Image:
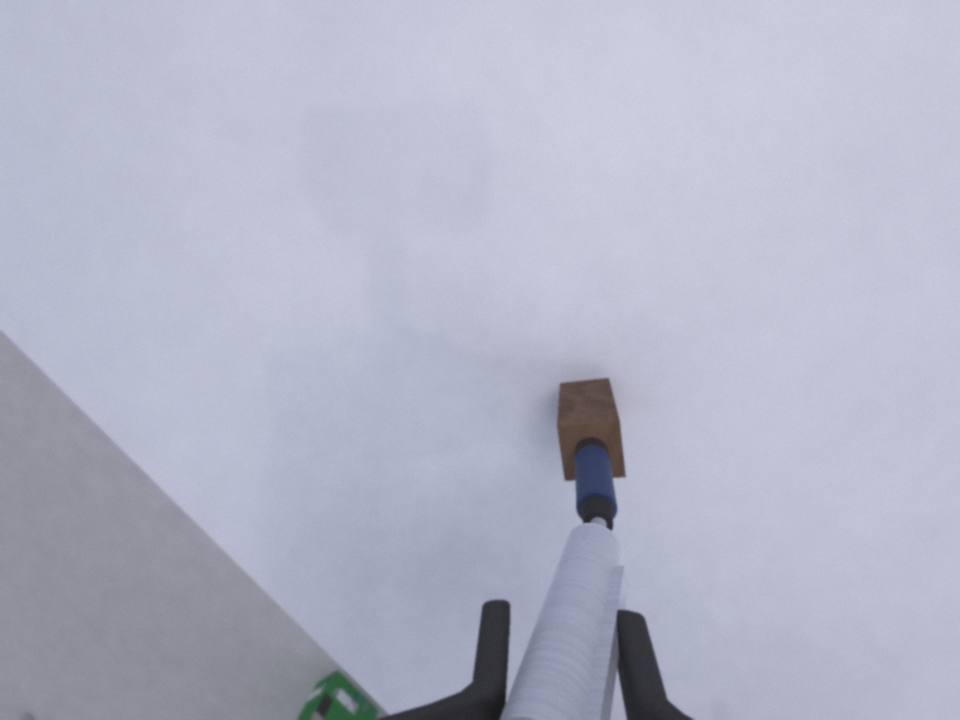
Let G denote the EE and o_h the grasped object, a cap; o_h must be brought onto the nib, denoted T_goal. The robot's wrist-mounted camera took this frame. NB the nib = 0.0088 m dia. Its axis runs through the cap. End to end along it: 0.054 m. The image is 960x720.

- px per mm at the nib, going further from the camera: 3.4

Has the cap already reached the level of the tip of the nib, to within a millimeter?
no

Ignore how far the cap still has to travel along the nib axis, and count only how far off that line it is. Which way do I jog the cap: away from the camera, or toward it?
away

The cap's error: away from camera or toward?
Toward the camera.
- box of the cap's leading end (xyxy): [567, 522, 622, 571]
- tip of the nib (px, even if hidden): (599, 536)
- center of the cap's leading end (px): (594, 547)
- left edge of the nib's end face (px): (594, 536)
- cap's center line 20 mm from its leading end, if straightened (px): (598, 608)

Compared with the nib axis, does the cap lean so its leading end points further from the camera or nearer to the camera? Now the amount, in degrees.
4° further

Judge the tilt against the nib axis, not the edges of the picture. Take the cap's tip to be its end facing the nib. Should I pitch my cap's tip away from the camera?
No.

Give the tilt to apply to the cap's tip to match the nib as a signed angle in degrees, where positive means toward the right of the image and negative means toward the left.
-11°

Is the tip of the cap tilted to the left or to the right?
The tip is tilted to the right.
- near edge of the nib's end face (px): (598, 531)
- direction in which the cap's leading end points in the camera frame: [0.37, -0.21, 0.91]
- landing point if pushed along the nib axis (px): (593, 530)
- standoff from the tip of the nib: 6.6 mm
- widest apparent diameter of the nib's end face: 10 px
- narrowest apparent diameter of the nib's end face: 9 px
